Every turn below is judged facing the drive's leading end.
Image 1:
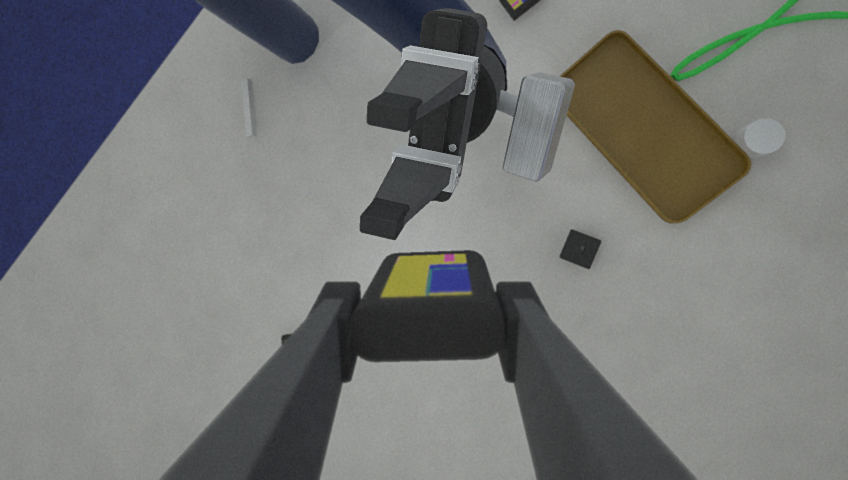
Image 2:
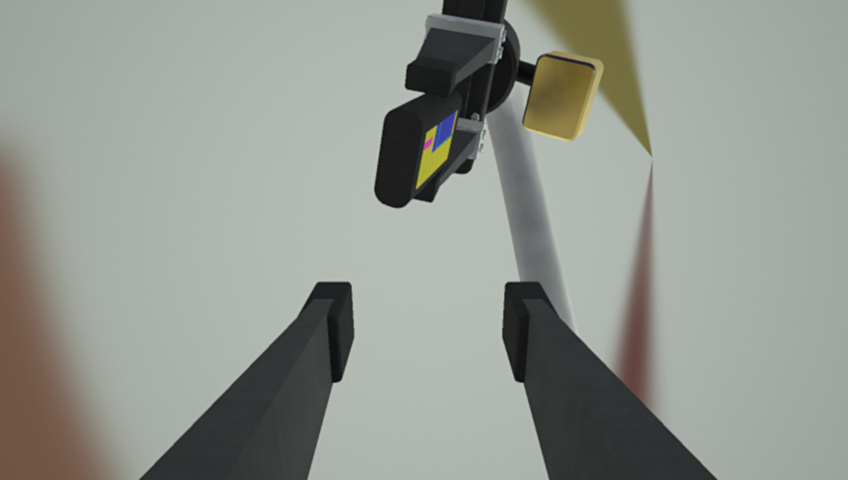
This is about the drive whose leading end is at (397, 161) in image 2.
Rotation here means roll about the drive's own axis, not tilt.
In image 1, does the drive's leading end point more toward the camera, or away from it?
away

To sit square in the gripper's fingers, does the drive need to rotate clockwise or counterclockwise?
counterclockwise
